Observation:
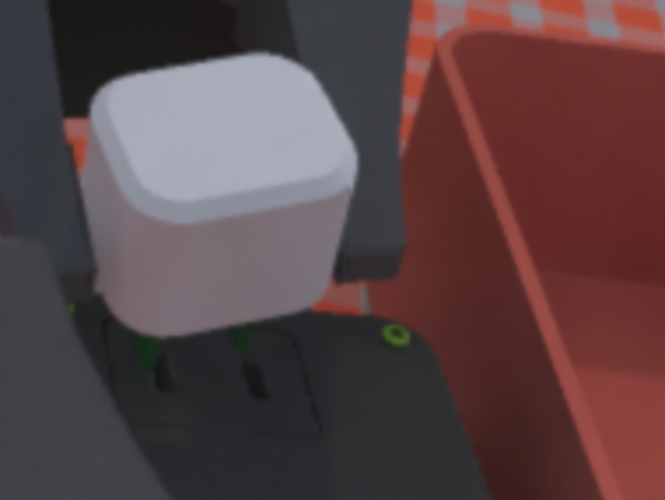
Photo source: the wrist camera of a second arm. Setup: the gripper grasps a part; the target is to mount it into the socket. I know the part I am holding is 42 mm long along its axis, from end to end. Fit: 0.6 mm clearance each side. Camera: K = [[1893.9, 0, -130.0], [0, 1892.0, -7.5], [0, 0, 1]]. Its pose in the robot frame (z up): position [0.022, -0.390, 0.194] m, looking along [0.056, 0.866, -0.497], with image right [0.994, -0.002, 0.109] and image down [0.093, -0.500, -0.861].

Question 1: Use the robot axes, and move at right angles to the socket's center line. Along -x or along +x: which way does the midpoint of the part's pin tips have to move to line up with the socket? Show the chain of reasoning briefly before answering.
Move right ≈ 3.8 mm, along [0.95, -0.30, 0.00]
Move to the far side ≈ 4.8 mm, along [0.30, 0.95, 0.00]
x: 3.8 × 0.95 + 4.8 × 0.3 = 5.0 mm
=> +x
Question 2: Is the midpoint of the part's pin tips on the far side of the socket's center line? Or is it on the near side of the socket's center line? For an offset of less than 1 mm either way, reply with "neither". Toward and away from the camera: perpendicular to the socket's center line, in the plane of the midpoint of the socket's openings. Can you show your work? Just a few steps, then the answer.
Bottom at (187, 342), socket at (208, 374)
Gap along the axis ≈ 8.1 mm
Pushed straight in, it lands at (175, 389)
Its miss has a component of 23.3 px to the near side
Scale that way ≈ 4.8 px/mm
Offset = 23.3 / 4.8 = 4.9 mm
=> Near side
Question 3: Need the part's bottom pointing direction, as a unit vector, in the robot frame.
[0.12, 0.23, -0.97]
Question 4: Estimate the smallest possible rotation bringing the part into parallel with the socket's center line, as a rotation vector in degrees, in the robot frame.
[-13, 7, 0]
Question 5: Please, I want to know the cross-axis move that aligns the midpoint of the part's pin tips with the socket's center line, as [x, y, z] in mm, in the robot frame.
[5.1, 3.5, 0.0]
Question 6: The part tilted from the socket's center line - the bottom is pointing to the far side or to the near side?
Far side
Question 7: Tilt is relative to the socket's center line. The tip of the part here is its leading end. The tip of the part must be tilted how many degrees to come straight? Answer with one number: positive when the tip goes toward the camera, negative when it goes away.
+15°
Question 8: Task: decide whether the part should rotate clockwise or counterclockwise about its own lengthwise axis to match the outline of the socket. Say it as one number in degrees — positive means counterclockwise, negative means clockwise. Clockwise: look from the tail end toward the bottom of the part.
-13
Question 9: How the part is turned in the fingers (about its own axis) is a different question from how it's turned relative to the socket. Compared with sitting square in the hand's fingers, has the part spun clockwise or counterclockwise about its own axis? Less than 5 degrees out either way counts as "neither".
Counterclockwise
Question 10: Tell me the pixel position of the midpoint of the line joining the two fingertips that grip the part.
(217, 278)
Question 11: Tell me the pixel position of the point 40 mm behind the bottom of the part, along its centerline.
(222, 134)
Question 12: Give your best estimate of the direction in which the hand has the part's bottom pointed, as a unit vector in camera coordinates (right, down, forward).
[0.01, 0.73, 0.69]
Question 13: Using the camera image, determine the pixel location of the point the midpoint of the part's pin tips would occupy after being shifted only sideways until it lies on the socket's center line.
(220, 327)
